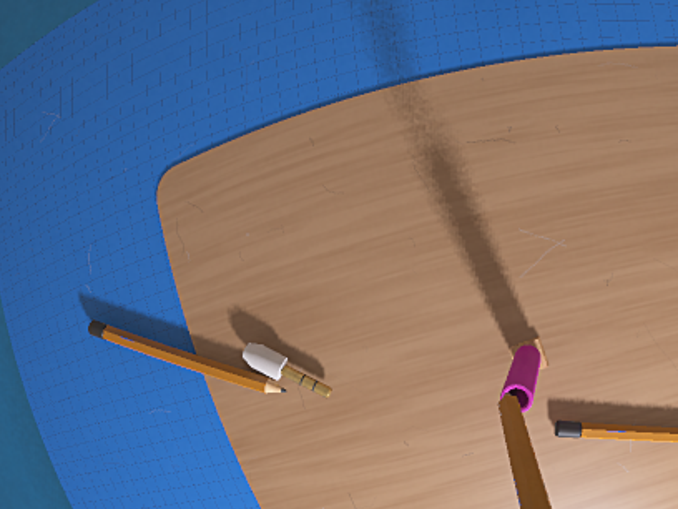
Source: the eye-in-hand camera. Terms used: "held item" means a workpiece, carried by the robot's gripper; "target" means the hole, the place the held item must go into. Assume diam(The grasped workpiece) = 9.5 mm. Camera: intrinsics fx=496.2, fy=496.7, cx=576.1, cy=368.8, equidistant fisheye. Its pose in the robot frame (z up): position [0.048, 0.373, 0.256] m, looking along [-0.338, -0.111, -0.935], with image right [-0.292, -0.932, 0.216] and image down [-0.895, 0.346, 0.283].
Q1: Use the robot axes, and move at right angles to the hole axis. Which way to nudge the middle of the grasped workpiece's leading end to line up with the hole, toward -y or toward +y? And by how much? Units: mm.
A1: 3 mm -y
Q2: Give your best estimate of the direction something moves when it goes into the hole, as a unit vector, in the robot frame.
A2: [0.00, -0.23, -0.97]
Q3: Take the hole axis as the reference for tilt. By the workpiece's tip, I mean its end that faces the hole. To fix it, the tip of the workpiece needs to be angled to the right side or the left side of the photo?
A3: It needs to be angled to the right side.
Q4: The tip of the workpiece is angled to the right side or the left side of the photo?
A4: It is angled to the left side.
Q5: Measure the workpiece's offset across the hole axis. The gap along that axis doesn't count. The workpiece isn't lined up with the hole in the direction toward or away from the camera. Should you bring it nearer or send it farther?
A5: Farther
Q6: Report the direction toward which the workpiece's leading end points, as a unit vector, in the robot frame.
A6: [0.07, -0.01, -1.00]
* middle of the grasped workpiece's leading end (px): (506, 393)
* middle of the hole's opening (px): (516, 399)
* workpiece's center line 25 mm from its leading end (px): (512, 419)
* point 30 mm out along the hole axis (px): (507, 431)
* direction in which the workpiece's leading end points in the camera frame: [-0.23, -0.35, 0.91]
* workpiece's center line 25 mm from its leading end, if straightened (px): (497, 419)
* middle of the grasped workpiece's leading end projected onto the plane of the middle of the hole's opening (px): (507, 390)
